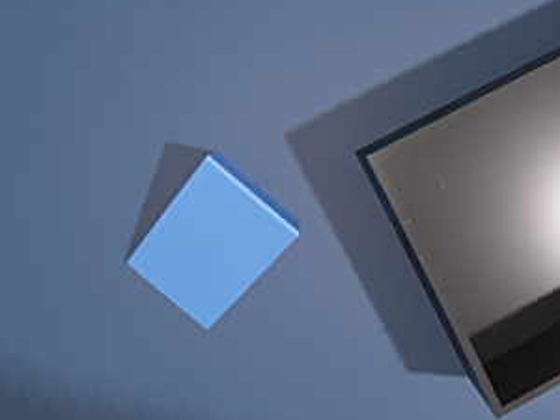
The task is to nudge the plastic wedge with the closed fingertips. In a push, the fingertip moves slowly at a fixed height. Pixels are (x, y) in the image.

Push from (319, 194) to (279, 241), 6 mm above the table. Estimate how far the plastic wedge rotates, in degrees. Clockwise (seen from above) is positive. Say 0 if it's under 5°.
24
